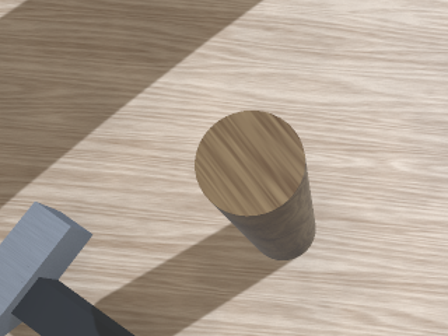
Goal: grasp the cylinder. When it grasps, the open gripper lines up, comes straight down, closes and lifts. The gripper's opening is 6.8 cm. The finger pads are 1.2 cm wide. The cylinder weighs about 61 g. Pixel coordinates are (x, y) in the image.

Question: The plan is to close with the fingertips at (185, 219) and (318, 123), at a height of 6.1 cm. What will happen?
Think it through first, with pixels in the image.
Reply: Way in: clear.
The fingers overlap it by 5.0 cm from their tips.
Width at the pads: 2.9 cm
Once gripped, the pads press on it about 10° from head-on.
Weight: about 61 g
Center of mass: (271, 204), 1.4 cm horizontally from the middle of where it's gripped
The pads can hold that.
Answer: It's held firmly, and lifts cleanly.
